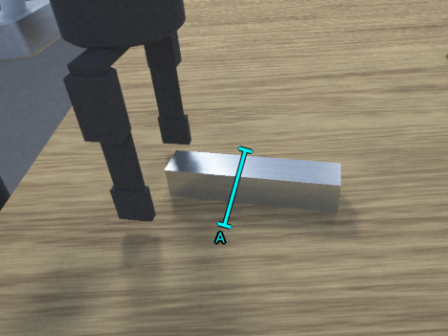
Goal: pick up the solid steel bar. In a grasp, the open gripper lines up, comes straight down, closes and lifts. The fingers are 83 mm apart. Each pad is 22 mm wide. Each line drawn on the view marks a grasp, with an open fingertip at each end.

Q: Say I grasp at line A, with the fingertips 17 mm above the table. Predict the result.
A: It's held firmly, and lifts cleanly.
